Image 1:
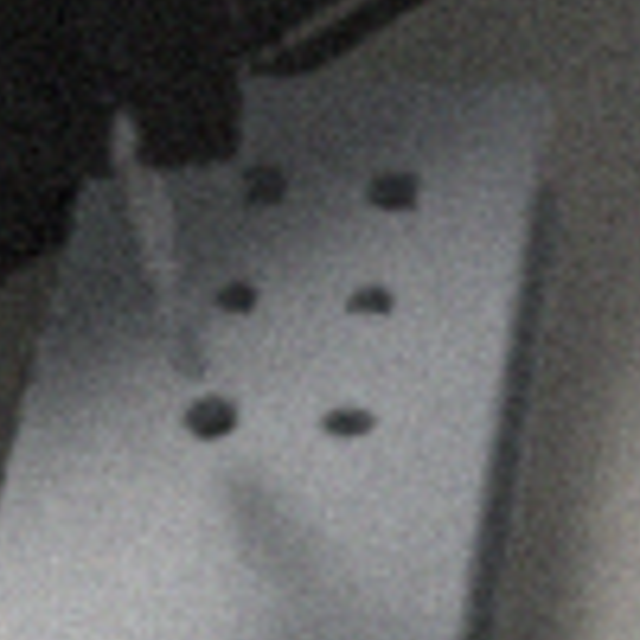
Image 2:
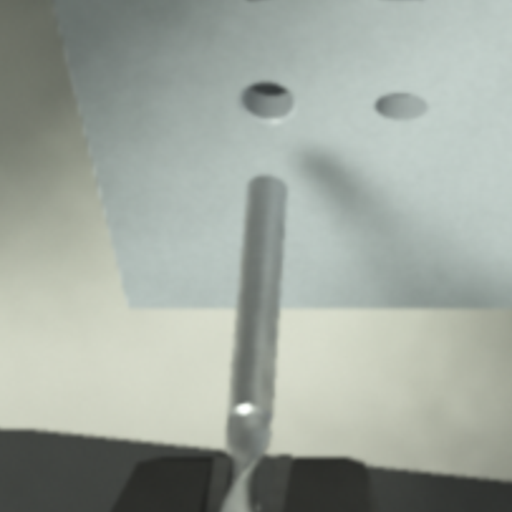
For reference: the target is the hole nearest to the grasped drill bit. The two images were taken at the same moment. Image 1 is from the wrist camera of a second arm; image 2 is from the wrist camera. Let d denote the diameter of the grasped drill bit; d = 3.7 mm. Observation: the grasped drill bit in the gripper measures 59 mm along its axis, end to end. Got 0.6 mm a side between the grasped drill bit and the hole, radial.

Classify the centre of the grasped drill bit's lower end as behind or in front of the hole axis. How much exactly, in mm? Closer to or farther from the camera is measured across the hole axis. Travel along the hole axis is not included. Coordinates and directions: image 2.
behind, 1.9 mm
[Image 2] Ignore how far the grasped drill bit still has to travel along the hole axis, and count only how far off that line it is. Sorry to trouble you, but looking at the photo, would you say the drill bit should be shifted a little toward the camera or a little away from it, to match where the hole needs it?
toward
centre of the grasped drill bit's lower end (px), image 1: (193, 368)
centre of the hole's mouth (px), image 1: (211, 417)
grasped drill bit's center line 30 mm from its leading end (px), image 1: (126, 123)
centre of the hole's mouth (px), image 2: (268, 103)
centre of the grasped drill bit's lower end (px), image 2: (267, 185)
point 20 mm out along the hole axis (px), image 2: (256, 262)
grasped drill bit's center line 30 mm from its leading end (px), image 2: (246, 456)
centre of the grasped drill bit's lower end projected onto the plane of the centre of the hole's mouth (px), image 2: (272, 118)
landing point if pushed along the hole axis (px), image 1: (210, 433)
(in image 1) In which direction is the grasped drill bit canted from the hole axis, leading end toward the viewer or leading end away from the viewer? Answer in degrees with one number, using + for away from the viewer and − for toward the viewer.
0
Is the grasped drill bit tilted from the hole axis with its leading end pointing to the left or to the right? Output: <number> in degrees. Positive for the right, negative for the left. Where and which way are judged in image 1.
0
